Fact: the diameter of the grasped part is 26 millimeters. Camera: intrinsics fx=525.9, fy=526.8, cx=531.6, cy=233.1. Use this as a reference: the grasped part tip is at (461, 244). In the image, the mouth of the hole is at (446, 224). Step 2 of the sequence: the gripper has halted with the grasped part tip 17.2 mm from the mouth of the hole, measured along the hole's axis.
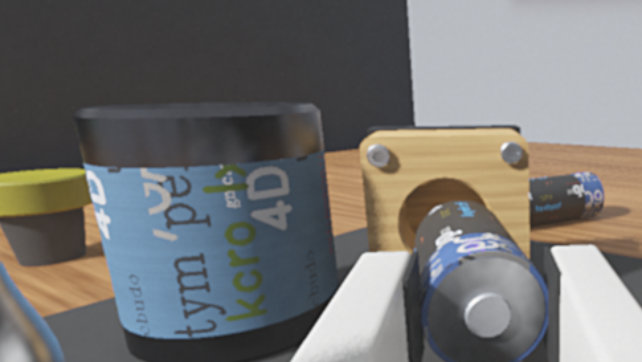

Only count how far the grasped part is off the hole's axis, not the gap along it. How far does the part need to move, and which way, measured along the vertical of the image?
1.7 mm toward the top

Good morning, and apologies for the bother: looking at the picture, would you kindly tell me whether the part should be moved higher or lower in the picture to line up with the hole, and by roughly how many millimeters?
Higher, by 1.7 mm

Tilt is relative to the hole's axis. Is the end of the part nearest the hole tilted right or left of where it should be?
left
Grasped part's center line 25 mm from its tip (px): (472, 272)
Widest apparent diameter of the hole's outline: 90 px
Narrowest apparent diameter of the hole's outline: 85 px
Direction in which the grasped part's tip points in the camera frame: [-0.23, -0.26, 0.94]
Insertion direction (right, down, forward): [-0.16, -0.26, 0.95]
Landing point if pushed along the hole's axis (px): (459, 229)
